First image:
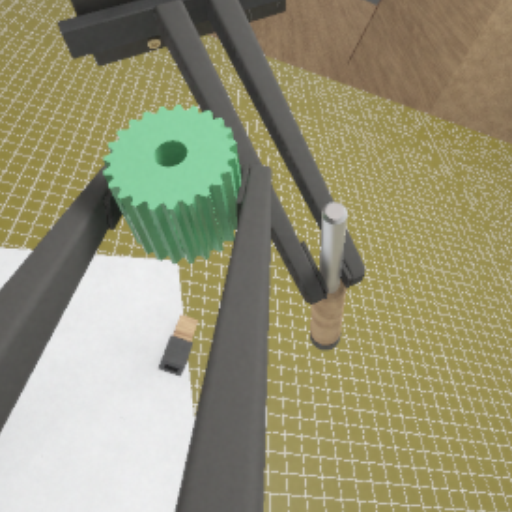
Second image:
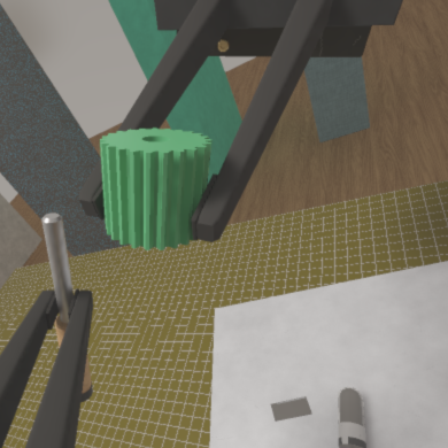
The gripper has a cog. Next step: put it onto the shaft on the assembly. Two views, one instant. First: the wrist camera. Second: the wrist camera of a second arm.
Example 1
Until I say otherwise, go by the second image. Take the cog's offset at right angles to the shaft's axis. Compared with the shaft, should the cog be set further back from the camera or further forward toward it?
Further back
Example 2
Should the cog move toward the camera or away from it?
away
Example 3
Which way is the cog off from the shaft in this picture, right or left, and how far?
Right, 27.6 mm
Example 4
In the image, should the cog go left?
Yes
